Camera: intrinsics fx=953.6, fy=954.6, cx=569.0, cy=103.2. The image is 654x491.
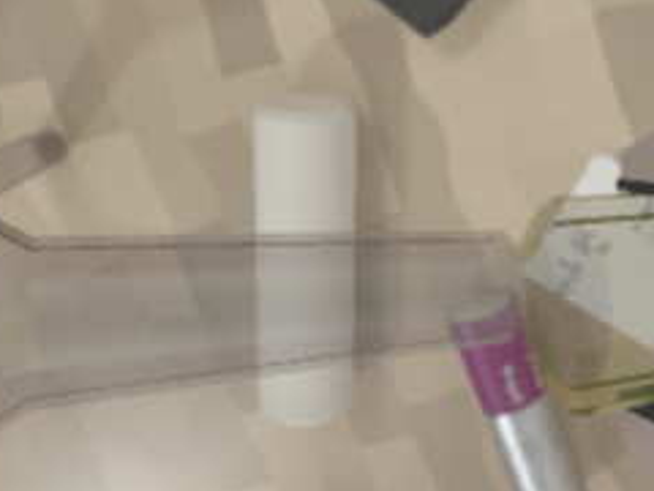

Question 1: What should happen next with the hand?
Swing the held funnel's tail end 3° to the near side, pivoting on its tip. Move the held funnel 2.6 mm toward the bottom of the picture and 1.3 mm to the near side. Then slide it straight in.
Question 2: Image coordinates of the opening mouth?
(566, 304)
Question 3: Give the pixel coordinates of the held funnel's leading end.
(501, 285)
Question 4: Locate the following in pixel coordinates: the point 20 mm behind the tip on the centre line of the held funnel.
(296, 301)
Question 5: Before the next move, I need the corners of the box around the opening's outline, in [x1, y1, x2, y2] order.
[527, 220, 611, 390]
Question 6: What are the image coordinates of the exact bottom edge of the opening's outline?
(575, 391)
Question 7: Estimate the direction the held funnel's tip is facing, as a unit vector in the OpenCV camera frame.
[0.89, 0.02, 0.46]
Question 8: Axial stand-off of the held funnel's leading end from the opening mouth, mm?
6.4 mm
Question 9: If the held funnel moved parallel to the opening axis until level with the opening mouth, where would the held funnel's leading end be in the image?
(557, 279)
